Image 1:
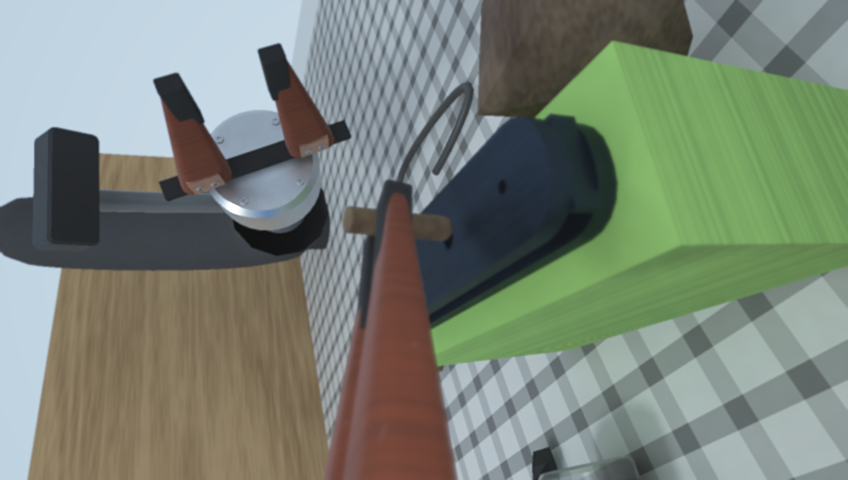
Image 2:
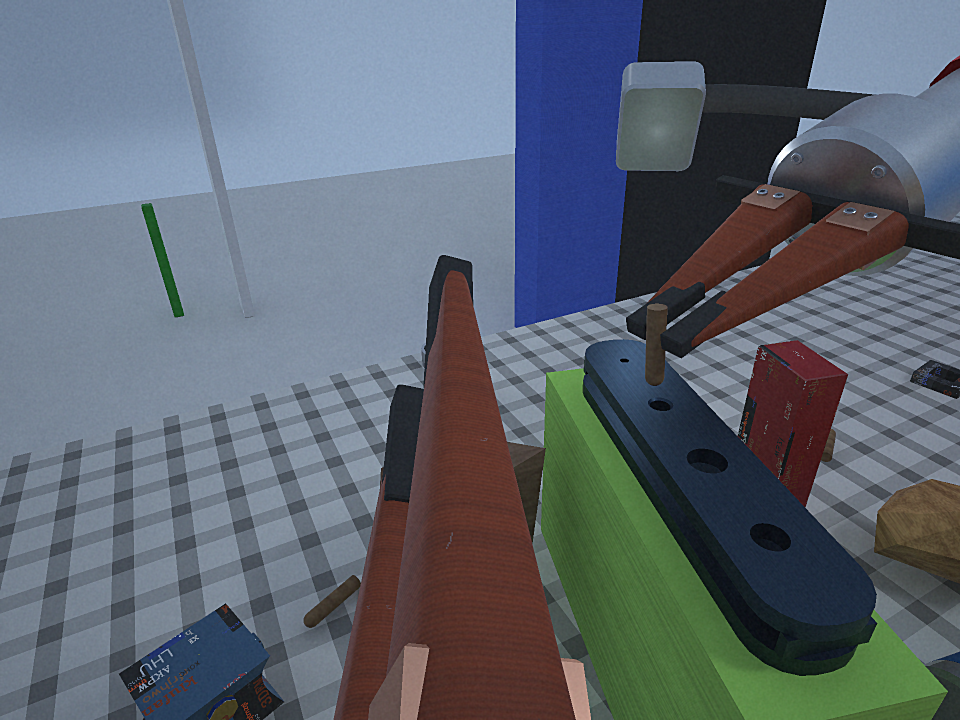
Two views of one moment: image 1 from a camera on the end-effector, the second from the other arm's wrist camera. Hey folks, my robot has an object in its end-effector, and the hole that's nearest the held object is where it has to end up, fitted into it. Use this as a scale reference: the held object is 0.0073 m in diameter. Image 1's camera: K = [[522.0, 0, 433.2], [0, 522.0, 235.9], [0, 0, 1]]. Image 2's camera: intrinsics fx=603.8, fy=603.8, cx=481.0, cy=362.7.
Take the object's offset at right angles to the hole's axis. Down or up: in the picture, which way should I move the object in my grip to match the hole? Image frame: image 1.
down
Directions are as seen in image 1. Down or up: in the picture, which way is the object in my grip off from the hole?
up
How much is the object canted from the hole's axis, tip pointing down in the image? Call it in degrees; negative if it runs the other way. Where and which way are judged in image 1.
4.4
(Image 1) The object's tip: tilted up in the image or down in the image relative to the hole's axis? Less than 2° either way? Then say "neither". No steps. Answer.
down
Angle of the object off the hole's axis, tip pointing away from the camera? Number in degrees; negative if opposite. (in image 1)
4.2
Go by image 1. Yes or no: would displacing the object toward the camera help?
No
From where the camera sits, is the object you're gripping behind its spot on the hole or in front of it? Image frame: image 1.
In front
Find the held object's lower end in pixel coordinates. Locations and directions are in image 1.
(451, 229)
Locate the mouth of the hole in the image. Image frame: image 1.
(446, 236)
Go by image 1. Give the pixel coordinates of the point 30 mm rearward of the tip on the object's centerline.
(354, 220)
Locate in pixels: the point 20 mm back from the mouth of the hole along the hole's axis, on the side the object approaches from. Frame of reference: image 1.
(385, 236)
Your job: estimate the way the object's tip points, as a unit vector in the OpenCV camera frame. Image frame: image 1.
[0.87, 0.07, 0.49]
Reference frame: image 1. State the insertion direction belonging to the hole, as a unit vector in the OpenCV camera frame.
[0.90, 0.00, 0.43]
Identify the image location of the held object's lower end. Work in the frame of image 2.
(654, 384)
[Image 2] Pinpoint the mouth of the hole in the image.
(660, 404)
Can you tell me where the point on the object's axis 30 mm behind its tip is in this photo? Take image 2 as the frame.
(657, 312)
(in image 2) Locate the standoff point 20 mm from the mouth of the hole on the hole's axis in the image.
(667, 357)
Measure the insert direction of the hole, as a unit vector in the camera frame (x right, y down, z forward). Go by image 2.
[0.02, 0.87, 0.49]
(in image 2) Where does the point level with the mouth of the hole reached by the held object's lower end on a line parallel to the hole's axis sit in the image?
(653, 391)
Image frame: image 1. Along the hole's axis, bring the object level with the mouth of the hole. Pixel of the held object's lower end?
(459, 229)
